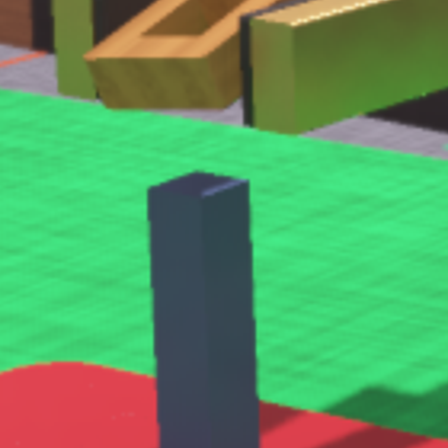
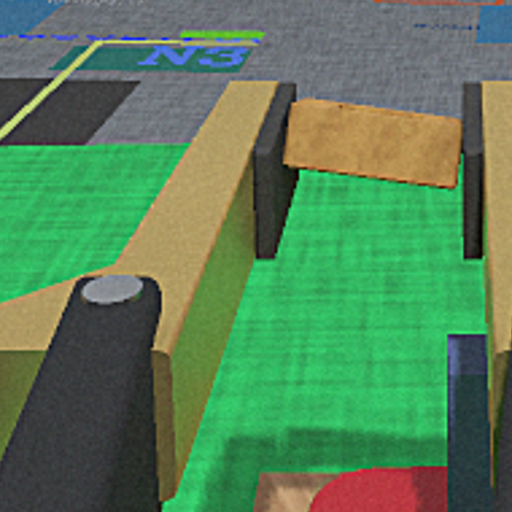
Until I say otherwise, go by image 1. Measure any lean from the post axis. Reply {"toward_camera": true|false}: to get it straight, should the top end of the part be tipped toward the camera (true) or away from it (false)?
{"toward_camera": false}
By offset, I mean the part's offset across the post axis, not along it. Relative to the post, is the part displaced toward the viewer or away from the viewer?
Toward the viewer
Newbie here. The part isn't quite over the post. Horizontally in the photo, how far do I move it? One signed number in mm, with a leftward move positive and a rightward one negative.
+3.0 mm
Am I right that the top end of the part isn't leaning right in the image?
Yes
